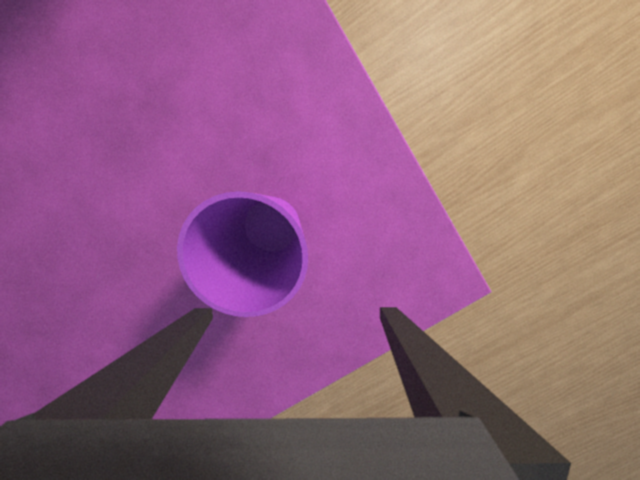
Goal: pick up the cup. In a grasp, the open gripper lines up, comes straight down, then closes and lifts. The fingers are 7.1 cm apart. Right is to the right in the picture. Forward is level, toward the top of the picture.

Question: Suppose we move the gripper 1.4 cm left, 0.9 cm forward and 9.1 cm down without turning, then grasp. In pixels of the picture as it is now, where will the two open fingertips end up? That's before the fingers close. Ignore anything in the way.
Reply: (237, 240) and (334, 240)

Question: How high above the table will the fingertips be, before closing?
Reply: 8.2 cm

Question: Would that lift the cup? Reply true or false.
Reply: true

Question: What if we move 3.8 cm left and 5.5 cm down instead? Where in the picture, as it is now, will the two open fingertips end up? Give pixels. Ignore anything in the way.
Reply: (183, 269) and (298, 268)

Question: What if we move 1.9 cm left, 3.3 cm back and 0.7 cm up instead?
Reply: (170, 389) and (335, 388)

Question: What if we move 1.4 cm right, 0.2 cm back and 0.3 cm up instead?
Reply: (242, 319) and (413, 318)

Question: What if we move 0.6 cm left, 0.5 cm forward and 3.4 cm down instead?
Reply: (223, 274) and (355, 273)

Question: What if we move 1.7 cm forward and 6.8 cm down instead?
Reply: (249, 237) and (358, 237)

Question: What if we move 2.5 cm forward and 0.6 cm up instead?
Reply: (200, 262) and (386, 261)

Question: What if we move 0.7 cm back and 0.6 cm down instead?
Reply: (219, 319) and (375, 318)

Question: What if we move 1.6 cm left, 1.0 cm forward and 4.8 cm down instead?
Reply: (213, 256) and (335, 255)
